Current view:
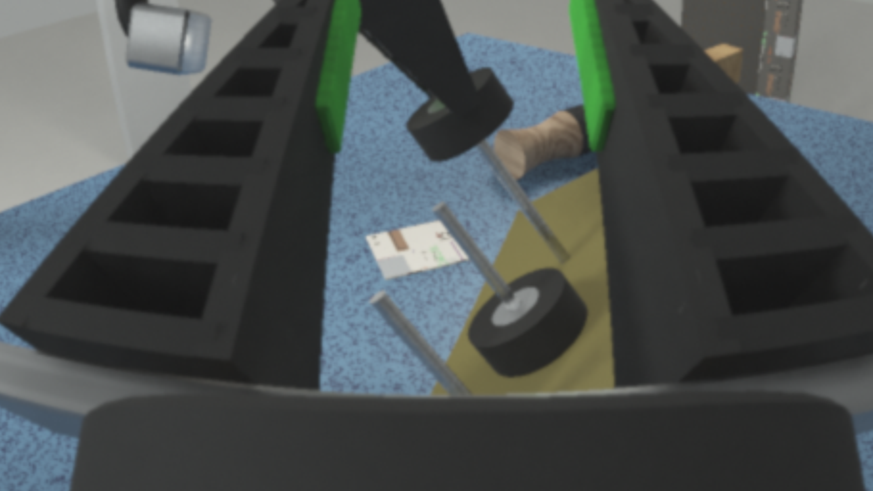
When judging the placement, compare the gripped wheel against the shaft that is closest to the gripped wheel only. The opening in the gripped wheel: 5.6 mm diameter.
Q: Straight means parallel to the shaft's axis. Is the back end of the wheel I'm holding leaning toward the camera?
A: Yes.
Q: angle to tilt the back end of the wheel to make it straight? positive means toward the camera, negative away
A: -6°
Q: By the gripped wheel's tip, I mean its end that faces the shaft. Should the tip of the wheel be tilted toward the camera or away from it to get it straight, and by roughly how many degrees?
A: Toward the camera, 6°
